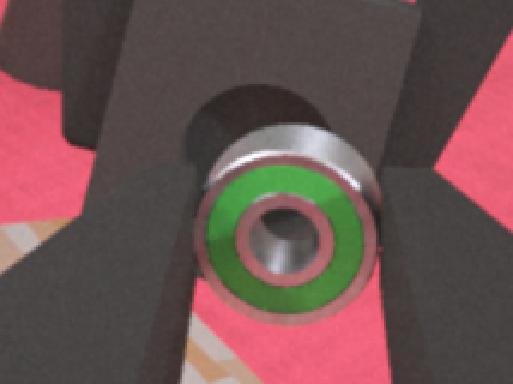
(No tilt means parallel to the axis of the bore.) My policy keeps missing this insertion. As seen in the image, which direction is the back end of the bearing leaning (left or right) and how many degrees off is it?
Left, 4 degrees
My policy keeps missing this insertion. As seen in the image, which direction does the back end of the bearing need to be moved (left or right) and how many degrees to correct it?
Right, 4 degrees
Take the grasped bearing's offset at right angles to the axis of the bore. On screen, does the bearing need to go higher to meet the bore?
No
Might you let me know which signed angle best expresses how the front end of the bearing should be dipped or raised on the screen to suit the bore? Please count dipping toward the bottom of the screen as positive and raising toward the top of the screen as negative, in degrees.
+8°
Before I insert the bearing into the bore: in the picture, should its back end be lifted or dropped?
Lifted
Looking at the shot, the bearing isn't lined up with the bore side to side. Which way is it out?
Right
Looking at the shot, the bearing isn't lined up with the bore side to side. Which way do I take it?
Left
